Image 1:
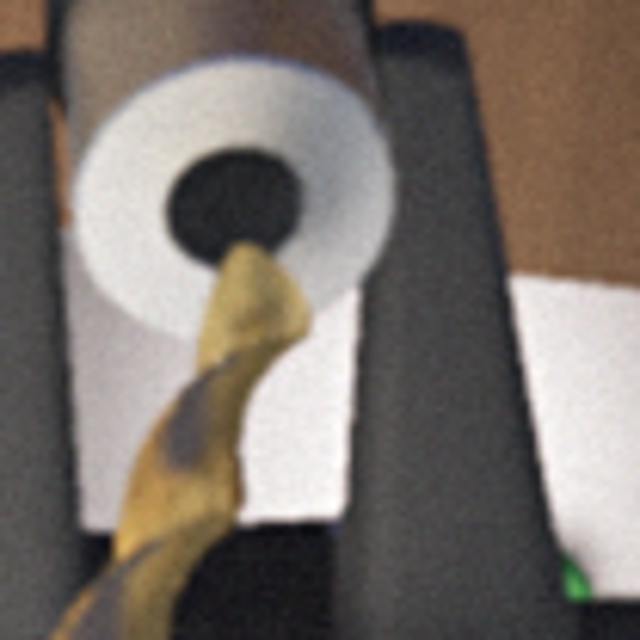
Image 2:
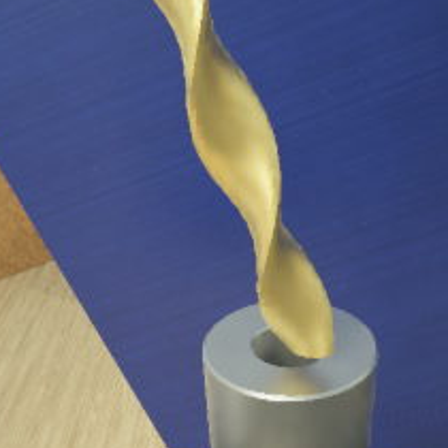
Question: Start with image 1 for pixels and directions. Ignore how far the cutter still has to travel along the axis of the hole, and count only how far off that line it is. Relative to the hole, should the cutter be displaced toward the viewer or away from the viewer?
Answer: Toward the viewer
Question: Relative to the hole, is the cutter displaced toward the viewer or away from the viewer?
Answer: Away from the viewer
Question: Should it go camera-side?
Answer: Yes.
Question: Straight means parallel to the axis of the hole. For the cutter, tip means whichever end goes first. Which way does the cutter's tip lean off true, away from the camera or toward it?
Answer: Away
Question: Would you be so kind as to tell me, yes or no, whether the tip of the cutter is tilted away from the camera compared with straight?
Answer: Yes
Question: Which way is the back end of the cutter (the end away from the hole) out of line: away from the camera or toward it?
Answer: Toward it
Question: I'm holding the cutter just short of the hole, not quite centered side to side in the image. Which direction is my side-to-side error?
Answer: Rightward.
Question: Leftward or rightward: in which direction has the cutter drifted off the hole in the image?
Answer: Rightward
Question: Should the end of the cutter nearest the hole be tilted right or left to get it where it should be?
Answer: left
